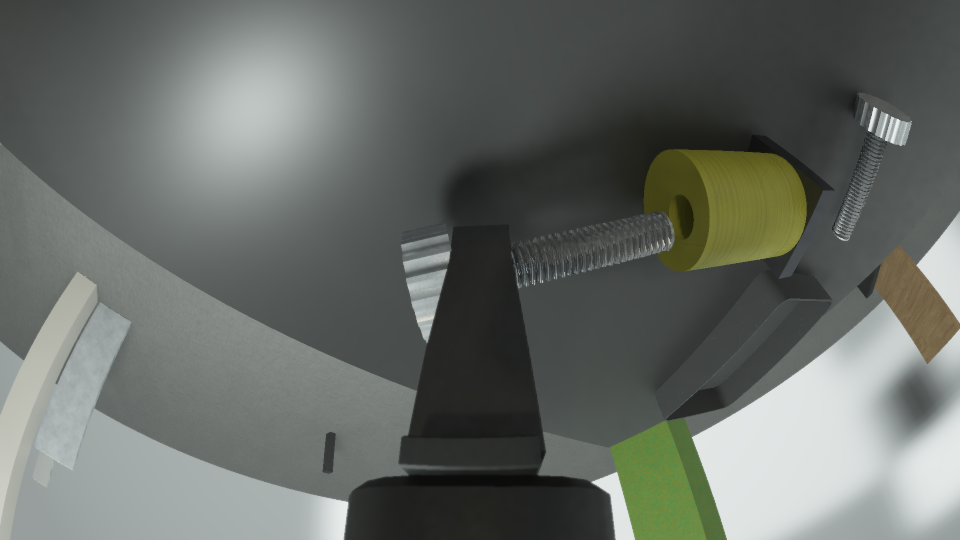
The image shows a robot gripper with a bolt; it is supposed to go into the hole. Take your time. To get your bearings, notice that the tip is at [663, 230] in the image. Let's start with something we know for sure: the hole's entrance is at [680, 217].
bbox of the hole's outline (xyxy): [668, 194, 693, 239]
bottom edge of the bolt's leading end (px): [666, 249]
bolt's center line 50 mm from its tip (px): [568, 253]
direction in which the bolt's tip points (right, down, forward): [0.97, -0.22, 0.07]
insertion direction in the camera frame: [0.99, -0.12, 0.04]
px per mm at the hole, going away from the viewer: 1.1

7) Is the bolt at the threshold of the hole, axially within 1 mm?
no
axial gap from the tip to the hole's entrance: 8 mm
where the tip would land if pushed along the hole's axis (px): [676, 229]
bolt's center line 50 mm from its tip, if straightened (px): [565, 241]

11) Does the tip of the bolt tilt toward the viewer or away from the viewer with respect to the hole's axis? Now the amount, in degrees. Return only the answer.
away, 2°

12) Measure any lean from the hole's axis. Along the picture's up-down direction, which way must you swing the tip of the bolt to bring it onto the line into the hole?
Downward

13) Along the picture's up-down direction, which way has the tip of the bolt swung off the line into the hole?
Upward

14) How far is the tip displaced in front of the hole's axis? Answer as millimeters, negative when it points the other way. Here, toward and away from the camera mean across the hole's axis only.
-5

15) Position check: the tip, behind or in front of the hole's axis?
behind

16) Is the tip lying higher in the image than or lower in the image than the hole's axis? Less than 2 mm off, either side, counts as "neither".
lower

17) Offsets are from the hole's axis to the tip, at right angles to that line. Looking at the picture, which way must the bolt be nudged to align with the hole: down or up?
Up
